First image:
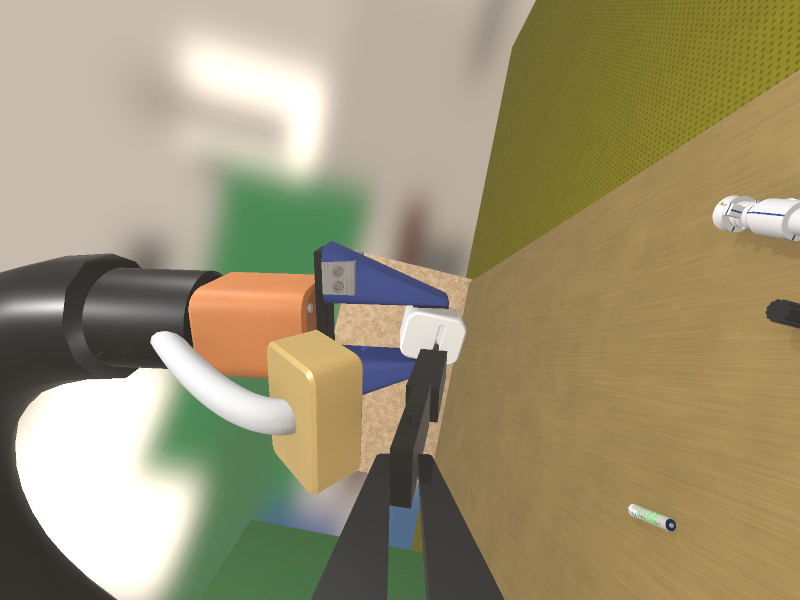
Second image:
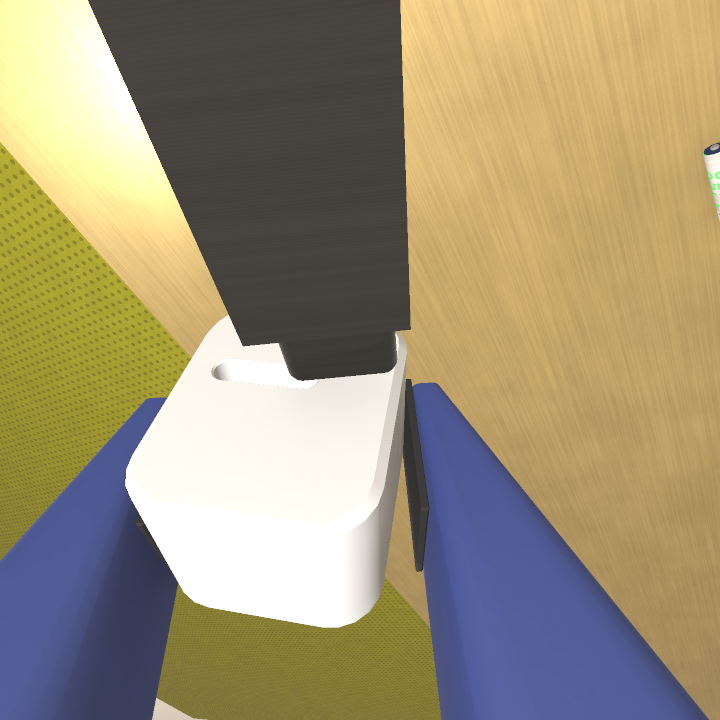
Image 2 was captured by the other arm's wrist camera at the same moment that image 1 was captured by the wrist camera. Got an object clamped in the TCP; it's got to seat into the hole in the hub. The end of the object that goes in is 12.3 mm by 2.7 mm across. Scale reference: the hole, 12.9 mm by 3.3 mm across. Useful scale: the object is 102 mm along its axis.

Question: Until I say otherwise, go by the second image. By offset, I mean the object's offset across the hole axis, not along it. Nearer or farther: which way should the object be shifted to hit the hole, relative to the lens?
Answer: Farther

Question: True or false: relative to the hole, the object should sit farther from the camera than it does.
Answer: True

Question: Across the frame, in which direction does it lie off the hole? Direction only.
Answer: right

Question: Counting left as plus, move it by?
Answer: 9.0 mm

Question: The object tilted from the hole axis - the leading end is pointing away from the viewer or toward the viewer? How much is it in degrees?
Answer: Away, 11°

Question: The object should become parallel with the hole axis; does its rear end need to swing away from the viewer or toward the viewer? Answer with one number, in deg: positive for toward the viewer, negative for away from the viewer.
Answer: -11

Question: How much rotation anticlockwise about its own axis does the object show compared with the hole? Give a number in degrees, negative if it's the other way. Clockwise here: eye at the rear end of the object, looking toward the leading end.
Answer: 12

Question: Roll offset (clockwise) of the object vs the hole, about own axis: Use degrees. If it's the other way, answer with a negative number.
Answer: -12

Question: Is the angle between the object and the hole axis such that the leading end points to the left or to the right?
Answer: Right

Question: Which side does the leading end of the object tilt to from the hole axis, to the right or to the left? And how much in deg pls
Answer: Right, 6°

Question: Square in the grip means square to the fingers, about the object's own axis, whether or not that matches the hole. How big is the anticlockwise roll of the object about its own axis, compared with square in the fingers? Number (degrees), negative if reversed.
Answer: 0
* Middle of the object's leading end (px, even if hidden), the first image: (436, 354)
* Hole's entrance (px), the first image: (439, 336)
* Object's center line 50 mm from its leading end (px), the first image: (424, 396)
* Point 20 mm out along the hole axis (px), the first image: (444, 352)
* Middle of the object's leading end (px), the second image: (343, 367)
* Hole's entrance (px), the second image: (265, 373)
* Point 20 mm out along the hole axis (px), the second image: (233, 217)
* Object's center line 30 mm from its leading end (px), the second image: (289, 111)
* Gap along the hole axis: 2.0 mm
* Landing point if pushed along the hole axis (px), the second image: (344, 380)
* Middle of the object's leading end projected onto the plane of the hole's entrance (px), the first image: (435, 352)
